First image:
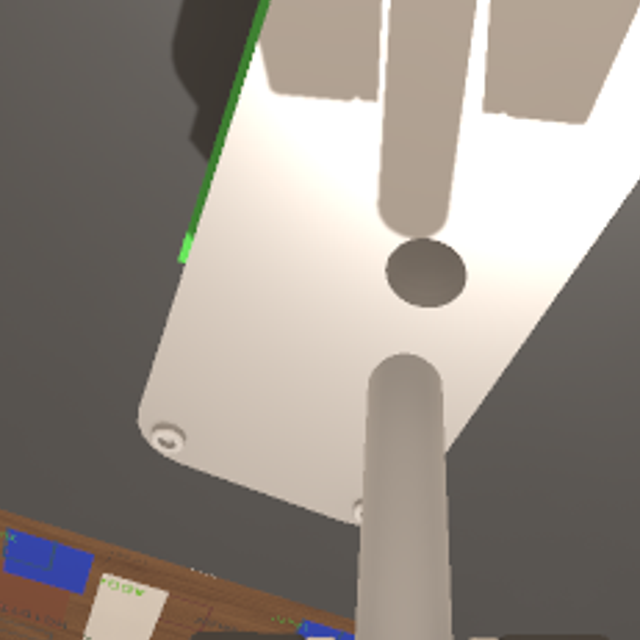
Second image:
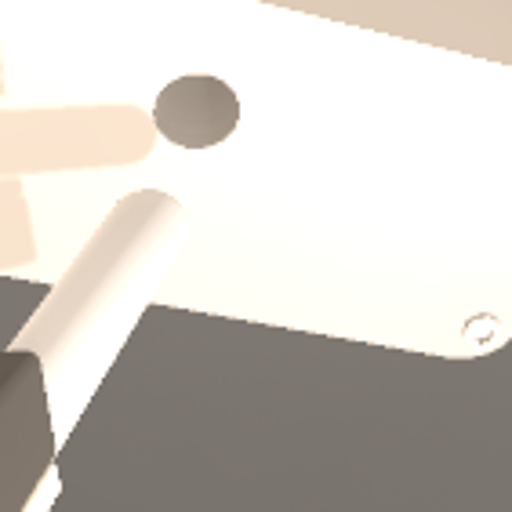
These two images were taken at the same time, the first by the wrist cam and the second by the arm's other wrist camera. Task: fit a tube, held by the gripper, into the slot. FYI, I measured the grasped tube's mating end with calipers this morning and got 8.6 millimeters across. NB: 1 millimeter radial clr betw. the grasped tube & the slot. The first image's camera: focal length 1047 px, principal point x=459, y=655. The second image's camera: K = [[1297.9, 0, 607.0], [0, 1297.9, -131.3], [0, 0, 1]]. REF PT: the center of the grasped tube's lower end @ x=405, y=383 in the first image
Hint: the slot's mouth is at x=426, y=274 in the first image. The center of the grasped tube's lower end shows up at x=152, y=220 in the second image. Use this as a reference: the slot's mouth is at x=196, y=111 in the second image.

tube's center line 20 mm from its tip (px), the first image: x=404, y=488
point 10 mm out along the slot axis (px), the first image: x=419, y=324
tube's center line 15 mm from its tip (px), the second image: x=102, y=294
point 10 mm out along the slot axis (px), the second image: x=189, y=150
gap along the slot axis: 23.8 mm
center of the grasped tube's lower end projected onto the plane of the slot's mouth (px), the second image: x=174, y=119
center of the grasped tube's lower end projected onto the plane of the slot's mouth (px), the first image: x=421, y=255
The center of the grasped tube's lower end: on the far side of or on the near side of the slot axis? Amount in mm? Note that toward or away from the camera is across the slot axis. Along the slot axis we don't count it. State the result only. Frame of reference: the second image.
1.5 mm to the far side
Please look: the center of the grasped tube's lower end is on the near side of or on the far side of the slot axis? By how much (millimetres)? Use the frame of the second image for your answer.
1.5 mm to the far side
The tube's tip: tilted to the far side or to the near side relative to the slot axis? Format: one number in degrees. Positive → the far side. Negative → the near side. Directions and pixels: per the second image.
+1.2
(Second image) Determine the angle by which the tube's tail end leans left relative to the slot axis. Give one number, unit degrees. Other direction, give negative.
+12.0
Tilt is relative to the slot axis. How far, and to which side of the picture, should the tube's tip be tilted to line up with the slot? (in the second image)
12.0° to the left
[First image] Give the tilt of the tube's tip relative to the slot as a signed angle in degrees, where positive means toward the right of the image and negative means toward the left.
-3.9°
